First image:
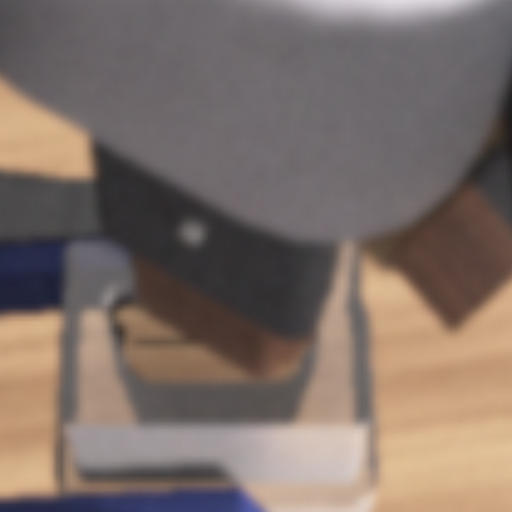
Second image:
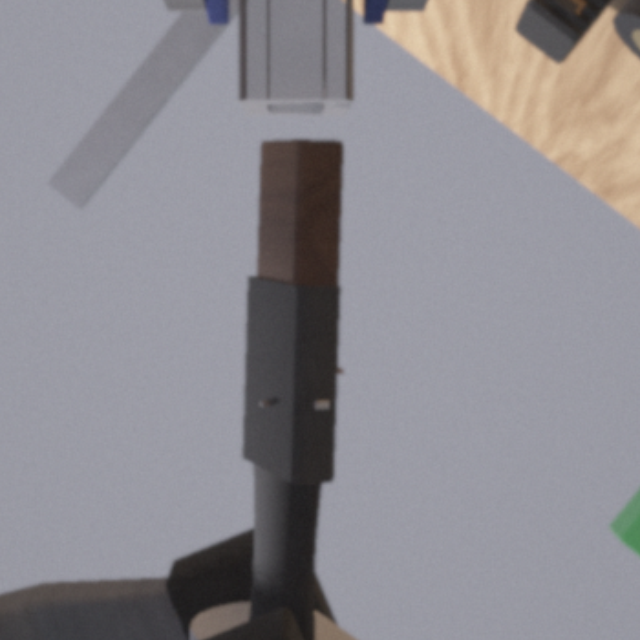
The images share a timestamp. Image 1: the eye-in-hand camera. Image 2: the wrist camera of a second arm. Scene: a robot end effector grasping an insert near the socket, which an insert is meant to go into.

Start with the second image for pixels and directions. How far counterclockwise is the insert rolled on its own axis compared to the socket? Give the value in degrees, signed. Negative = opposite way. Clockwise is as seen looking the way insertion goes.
-28
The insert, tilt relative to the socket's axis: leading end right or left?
Right
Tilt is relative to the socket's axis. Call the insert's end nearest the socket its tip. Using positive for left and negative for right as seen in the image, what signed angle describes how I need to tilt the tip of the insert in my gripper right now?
2°
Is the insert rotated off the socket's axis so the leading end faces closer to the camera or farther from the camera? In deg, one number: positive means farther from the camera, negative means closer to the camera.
-1
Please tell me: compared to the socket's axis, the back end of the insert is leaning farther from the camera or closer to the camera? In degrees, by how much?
1 degree farther
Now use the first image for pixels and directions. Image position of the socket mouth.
x=213, y=330
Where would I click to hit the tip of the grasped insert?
x=213, y=314
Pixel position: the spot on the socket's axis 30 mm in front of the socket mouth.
x=209, y=172
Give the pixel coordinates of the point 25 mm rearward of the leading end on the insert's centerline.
x=216, y=196
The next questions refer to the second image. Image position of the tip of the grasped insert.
x=297, y=141
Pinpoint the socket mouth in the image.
x=296, y=108
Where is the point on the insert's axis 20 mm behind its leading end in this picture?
x=291, y=328
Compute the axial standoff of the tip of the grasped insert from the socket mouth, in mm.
3.4
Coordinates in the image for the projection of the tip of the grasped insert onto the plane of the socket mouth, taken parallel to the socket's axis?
x=297, y=108
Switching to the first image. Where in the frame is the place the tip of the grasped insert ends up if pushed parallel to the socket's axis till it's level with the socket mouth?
x=213, y=329
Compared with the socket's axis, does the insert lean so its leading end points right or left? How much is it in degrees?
1 degree left
